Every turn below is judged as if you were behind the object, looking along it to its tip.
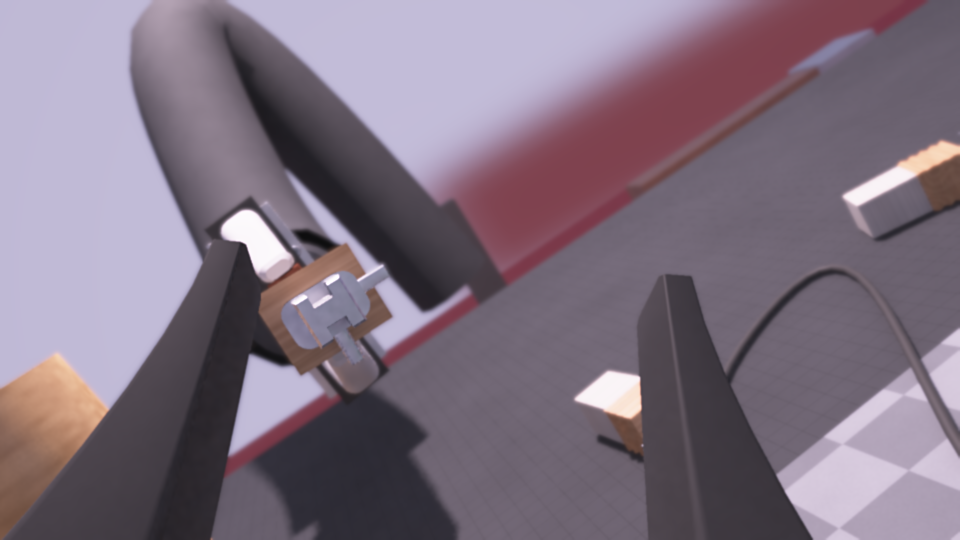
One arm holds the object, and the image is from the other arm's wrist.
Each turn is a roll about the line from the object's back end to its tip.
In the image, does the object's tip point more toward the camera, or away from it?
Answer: toward

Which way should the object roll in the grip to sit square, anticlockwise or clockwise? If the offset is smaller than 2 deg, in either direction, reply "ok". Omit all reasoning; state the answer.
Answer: clockwise

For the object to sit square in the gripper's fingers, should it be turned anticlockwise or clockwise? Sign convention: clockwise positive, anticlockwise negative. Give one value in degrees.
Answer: +6
